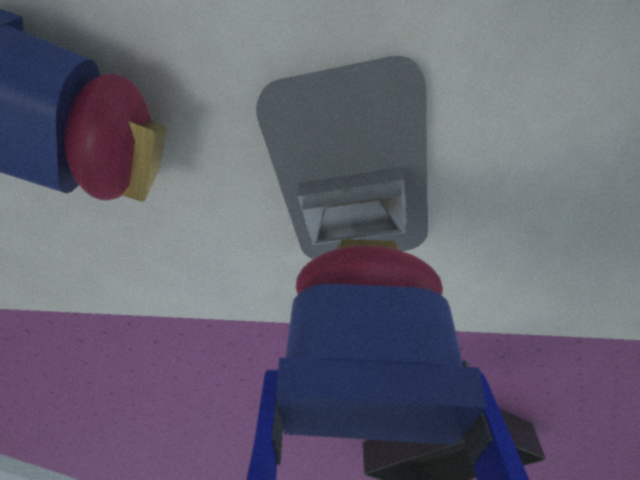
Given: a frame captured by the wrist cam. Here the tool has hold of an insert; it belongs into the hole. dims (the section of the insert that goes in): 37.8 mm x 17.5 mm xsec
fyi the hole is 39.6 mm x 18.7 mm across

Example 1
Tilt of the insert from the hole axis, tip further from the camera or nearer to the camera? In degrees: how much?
Nearer, 2°

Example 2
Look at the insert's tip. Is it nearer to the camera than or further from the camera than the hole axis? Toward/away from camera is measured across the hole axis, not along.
Further

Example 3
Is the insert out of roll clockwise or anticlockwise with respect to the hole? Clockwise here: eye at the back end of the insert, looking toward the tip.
Clockwise

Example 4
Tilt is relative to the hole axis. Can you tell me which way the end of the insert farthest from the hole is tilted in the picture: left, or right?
Left

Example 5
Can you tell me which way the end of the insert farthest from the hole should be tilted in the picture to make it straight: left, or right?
Right

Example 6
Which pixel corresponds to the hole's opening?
(354, 221)

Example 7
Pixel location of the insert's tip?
(366, 253)

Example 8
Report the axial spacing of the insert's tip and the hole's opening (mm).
18.8 mm

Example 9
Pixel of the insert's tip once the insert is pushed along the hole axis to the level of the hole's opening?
(364, 225)
